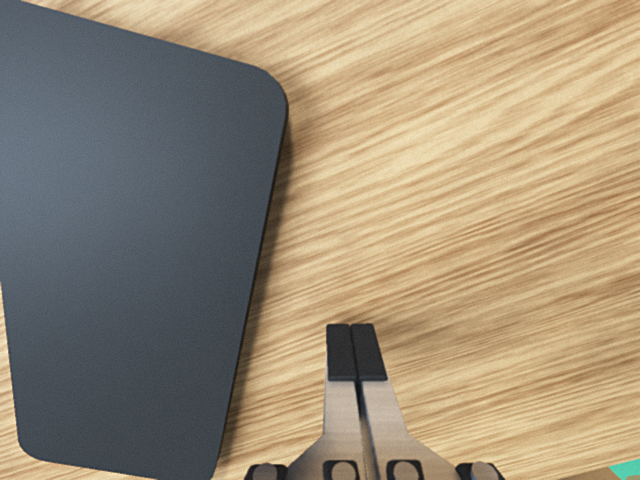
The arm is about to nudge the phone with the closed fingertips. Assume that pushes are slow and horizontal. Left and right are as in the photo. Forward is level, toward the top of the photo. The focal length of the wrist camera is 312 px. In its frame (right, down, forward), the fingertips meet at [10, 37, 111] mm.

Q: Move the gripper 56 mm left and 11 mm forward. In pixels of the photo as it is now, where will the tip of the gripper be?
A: [187, 315]

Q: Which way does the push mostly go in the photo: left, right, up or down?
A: left

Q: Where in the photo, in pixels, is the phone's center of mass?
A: [133, 302]

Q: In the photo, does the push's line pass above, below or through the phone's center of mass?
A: Through it

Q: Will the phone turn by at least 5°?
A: No.
